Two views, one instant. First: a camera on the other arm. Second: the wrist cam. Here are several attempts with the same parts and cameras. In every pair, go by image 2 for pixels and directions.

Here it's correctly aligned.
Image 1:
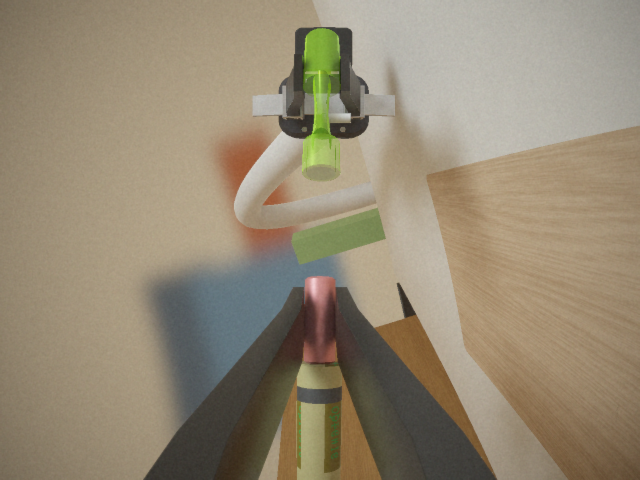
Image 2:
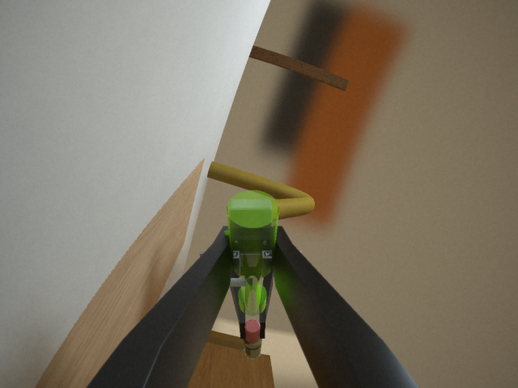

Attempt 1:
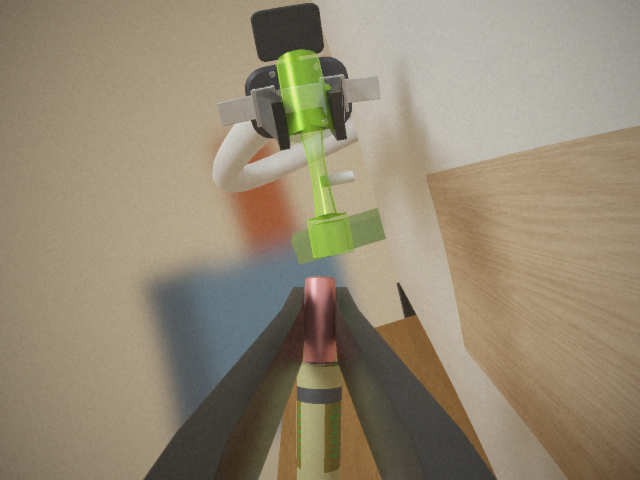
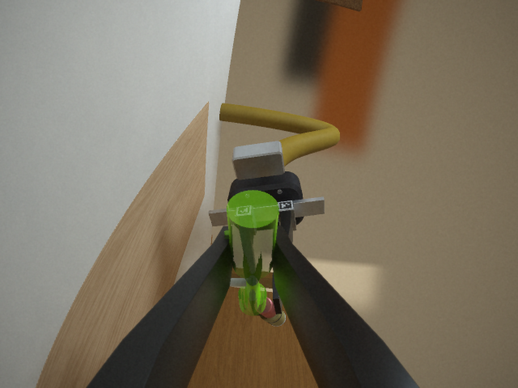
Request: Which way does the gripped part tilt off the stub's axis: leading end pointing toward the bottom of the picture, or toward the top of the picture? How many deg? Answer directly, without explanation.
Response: 15° down
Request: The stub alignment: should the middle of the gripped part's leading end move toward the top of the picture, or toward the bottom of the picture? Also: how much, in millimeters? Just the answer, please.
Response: 0.7 mm up
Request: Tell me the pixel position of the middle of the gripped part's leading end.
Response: (252, 304)
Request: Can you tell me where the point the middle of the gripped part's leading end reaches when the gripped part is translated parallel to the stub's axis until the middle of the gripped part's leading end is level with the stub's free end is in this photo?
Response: (255, 306)
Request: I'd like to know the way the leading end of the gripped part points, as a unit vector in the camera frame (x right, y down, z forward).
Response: [-0.02, 0.73, 0.68]
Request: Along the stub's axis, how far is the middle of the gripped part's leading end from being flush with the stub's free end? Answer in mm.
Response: 9.9 mm

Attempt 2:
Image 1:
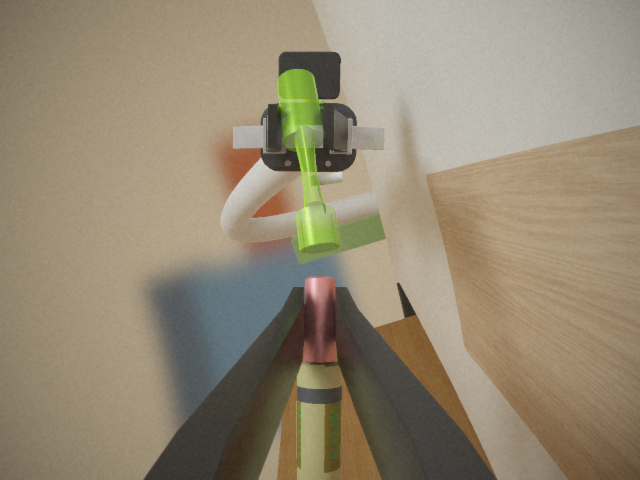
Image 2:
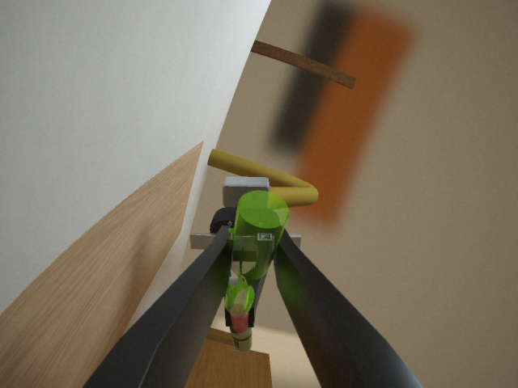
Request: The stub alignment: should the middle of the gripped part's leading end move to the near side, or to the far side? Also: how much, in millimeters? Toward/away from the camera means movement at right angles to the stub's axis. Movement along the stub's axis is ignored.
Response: 0.1 mm to the near side
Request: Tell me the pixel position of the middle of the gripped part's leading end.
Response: (237, 303)
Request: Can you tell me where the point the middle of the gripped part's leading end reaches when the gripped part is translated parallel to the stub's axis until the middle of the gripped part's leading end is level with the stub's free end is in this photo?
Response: (238, 310)
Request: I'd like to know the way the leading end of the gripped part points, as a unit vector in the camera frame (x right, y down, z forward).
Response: [-0.17, 0.73, 0.67]
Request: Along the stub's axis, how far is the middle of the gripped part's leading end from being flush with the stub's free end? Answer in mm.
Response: 12.4 mm

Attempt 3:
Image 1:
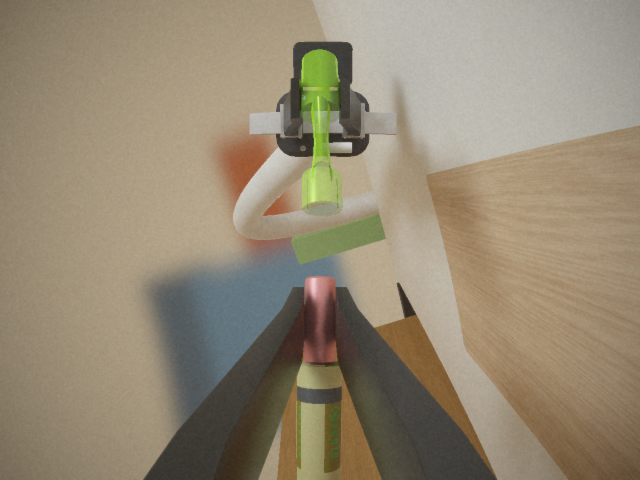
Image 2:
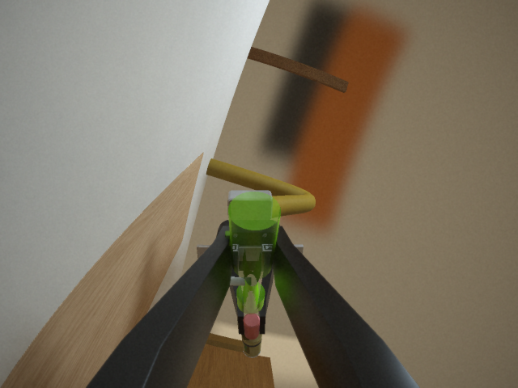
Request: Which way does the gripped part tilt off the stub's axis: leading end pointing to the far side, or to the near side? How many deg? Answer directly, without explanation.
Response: 2° to the far side
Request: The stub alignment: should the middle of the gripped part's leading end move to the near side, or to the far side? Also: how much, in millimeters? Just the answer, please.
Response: 1.6 mm to the near side
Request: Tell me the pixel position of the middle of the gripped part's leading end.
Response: (250, 302)
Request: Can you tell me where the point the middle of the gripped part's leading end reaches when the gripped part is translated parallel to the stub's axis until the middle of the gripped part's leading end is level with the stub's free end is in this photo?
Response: (250, 317)
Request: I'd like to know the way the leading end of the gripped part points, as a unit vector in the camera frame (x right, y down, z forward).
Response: [-0.04, 0.72, 0.70]
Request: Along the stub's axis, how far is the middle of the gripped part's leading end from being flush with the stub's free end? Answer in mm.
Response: 29.2 mm
